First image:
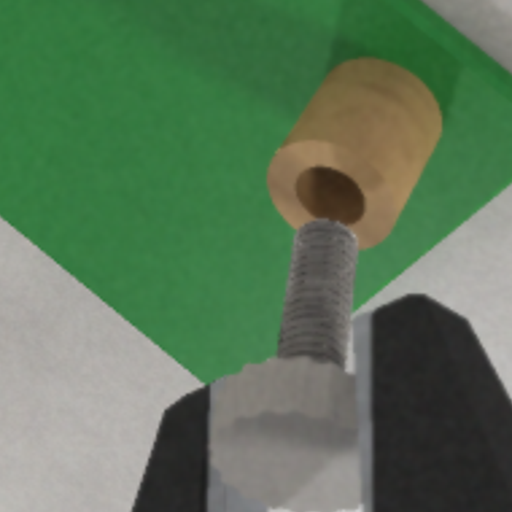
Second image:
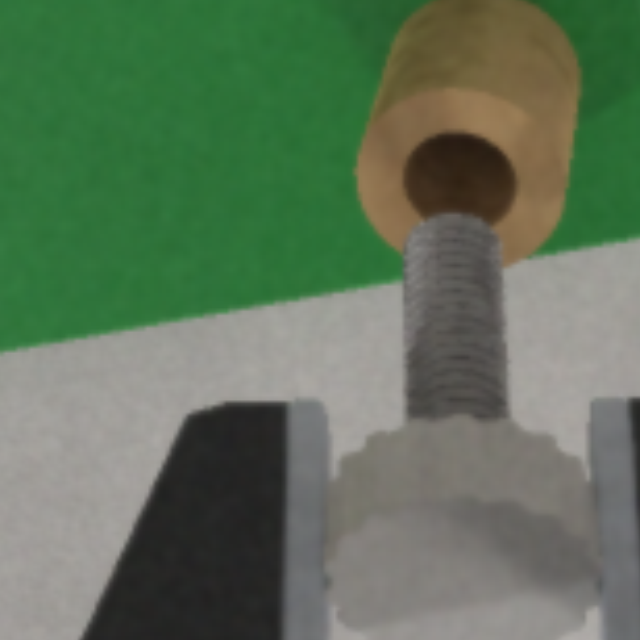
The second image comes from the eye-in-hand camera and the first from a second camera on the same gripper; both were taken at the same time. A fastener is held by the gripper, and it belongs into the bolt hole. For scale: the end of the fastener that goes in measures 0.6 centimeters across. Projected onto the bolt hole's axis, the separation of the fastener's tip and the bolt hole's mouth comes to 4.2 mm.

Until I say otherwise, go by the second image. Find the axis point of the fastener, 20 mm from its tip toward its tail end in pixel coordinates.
[461, 528]

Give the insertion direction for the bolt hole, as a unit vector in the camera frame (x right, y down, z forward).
[0.19, -0.37, 0.91]

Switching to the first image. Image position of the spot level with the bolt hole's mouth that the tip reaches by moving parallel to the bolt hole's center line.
[342, 211]

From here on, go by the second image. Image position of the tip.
[452, 246]

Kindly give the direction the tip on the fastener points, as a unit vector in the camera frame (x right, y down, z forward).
[0.05, -0.60, 0.80]

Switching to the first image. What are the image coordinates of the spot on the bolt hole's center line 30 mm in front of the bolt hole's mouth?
[191, 431]

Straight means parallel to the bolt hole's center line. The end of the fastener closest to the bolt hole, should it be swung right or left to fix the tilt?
It should be swung right.

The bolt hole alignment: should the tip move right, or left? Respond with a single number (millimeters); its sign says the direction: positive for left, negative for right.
2

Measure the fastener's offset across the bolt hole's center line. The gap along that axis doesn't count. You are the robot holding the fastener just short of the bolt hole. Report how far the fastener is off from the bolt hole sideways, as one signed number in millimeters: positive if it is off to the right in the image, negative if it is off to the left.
+2 mm

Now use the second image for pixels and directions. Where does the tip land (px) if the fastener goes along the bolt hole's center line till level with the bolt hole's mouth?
[460, 209]

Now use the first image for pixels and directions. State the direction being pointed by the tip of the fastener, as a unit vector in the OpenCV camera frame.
[0.17, -0.64, 0.75]

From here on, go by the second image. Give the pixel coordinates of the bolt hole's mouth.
[459, 182]

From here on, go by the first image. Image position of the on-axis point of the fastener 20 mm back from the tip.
[302, 427]

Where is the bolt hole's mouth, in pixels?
[330, 196]

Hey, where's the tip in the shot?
[326, 239]

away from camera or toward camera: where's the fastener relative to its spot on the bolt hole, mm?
away from camera, 1 mm

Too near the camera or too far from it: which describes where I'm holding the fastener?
Too far from it.

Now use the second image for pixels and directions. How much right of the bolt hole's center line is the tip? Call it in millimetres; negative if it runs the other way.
0

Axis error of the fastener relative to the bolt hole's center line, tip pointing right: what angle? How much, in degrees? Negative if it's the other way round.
-10

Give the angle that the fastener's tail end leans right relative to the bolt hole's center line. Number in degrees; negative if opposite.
10
